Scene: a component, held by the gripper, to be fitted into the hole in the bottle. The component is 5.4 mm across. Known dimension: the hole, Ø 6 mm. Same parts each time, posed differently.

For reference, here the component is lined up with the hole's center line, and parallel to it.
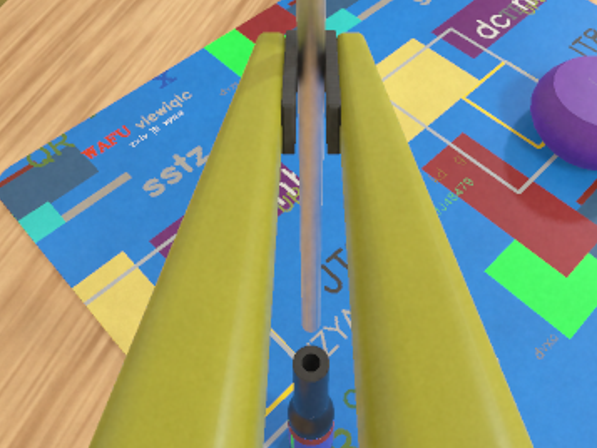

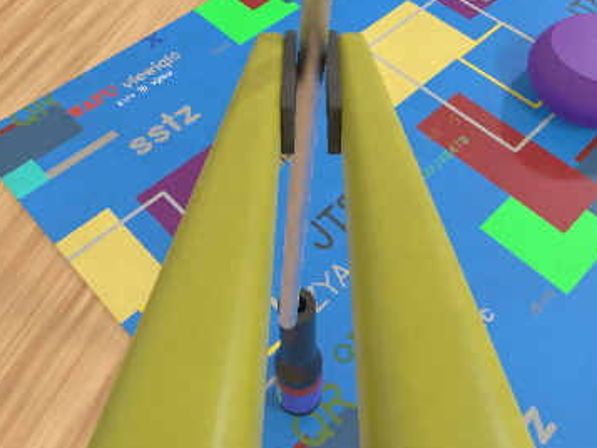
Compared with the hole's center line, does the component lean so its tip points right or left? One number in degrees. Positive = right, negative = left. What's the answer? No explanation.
-4
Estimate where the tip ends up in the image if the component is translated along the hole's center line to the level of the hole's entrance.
(287,327)
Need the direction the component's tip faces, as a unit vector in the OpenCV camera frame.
[-0.06, 0.71, 0.70]
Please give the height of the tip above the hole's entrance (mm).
4.8 mm

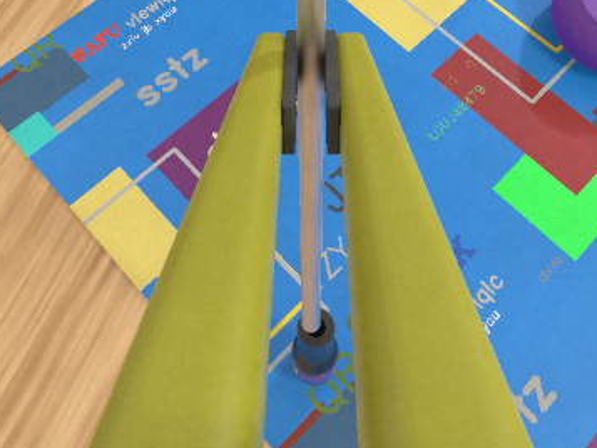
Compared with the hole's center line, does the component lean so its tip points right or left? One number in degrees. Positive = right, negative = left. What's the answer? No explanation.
0
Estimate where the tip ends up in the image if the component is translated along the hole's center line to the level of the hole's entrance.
(310,332)
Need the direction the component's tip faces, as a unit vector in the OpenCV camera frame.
[0.00, 0.72, 0.70]
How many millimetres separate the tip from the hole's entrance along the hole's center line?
Can't tell exactly from nearly end-on: roughly 7 to 33 mm. A side view would help.
